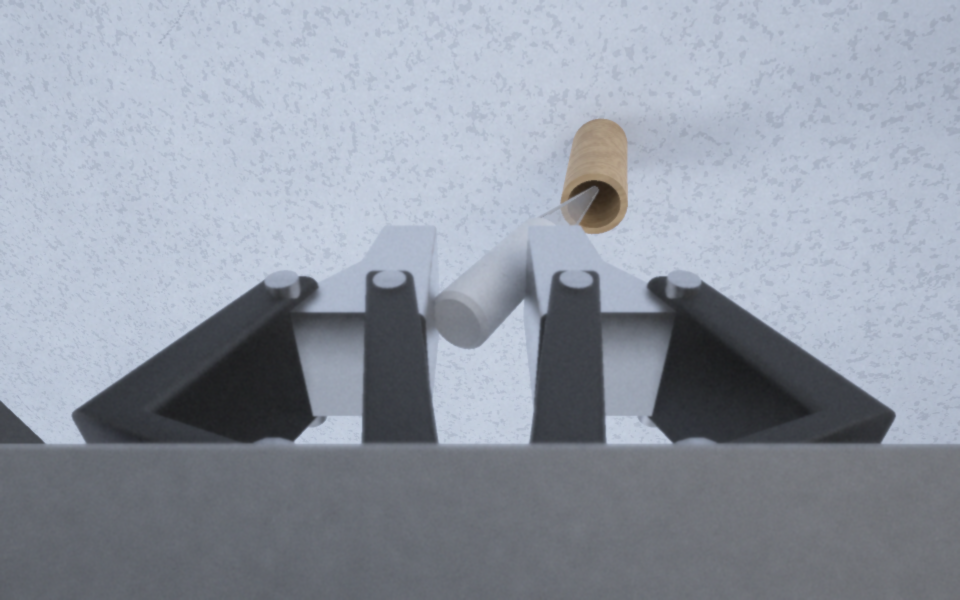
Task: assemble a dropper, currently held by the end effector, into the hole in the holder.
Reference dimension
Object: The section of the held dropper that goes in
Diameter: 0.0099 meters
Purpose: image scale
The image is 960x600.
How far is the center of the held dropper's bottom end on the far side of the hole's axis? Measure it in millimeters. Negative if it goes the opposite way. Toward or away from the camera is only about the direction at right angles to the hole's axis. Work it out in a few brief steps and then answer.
Tip at (594, 189), hole at (593, 204)
Gap along the axis ≈ 0.4 mm
Pushed straight in, it lands at (594, 189)
Its miss has a component of 15.6 px towards the camera
Scale that way ≈ 3.55 px/mm
Offset = 15.6 / 3.55 = 4.4 mm
So: -4.4
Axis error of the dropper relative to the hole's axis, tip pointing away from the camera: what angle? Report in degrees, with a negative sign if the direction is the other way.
4
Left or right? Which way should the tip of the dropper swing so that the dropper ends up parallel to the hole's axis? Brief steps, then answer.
Tip at (594, 189)
50 mm back along its center line: (511, 270)
If it were straight, that would be at (583, 297)
The difference has a component of 74.9 px left
At about 5.24 px/mm, that's 74.9 / 5.24 = 14.3 mm
Its back end leans asin(14.3 / 50) = 17° that way, so its tip points right
So: left
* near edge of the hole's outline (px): (596, 180)
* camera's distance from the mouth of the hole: 15.8 cm
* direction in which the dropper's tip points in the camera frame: [0.47, -0.45, 0.76]
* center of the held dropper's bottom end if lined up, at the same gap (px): (593, 205)
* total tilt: 17°
